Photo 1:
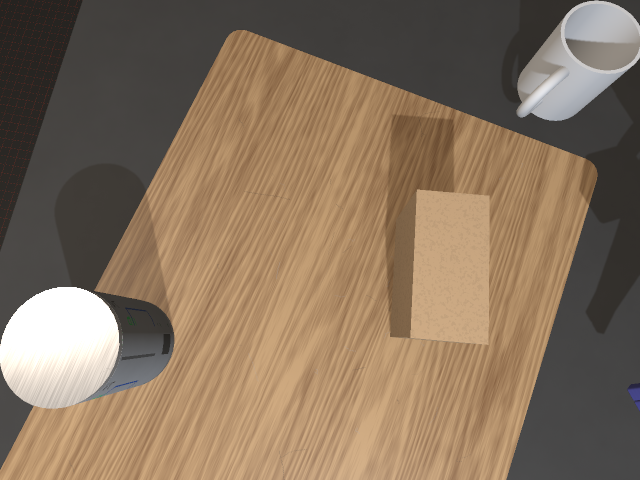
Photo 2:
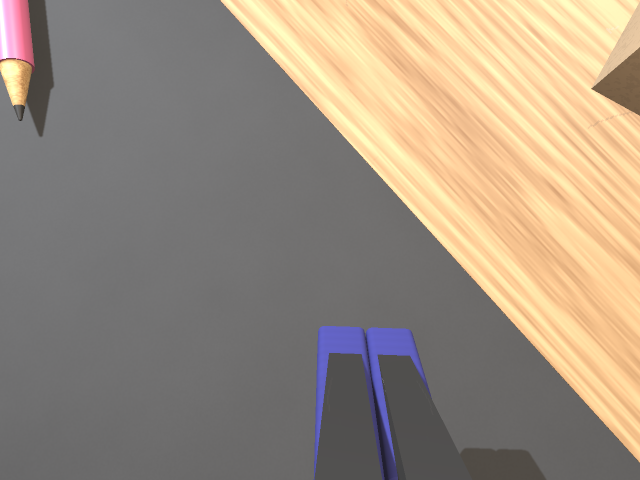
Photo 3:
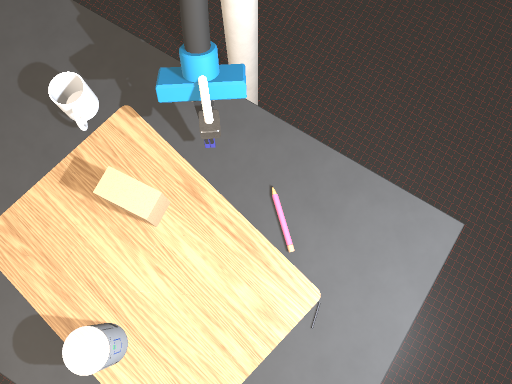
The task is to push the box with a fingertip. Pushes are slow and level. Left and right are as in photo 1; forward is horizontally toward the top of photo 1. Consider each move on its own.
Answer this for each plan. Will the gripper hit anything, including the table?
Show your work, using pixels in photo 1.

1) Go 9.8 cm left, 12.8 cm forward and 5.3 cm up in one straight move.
Path of the gripper's tip: [635, 398] to [517, 209]
Height above the table: 5.7 cm to 10.9 cm
Nothing is in the way.
Answer: No.

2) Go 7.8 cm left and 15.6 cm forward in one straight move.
Path of the gripper's tip: [635, 398] to [510, 194]
Height above the table: 5.7 cm to 5.7 cm
Nothing is in the way.
Answer: No.

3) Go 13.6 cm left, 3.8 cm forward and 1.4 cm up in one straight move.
Path of the gripper's tip: [635, 398] to [452, 345]
Height above the table: 5.7 cm to 7.1 cm
After 11.7 cm, a finger hits the box at [479, 343].
Answer: Yes.

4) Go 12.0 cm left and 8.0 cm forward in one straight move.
Path of the gripper's tip: [635, 398] to [464, 288]
Height above the table: 5.7 cm to 5.7 cm
After 12.8 cm, a finger hits the box at [475, 291].
Answer: Yes.

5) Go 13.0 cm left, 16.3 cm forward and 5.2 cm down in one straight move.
Path of the gripper's tip: [635, 398] to [429, 204]
Height above the table: 5.7 cm to 0.5 cm
After 16.7 cm, a finger hits the box at [460, 231].
Answer: Yes.
